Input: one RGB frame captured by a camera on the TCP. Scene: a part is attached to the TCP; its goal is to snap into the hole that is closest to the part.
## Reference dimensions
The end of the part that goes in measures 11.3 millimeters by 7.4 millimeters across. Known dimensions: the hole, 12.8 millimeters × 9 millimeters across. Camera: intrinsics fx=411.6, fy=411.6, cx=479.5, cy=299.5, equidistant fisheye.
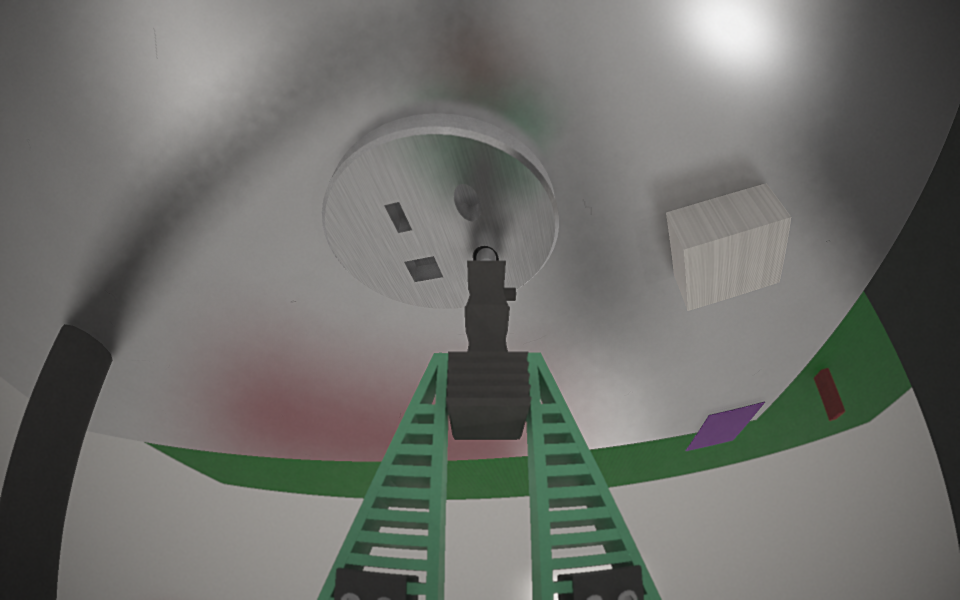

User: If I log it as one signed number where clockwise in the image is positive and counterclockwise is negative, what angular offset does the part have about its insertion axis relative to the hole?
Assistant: 13.5°
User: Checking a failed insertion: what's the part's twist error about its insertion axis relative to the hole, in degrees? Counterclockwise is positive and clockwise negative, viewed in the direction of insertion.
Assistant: -13.5°
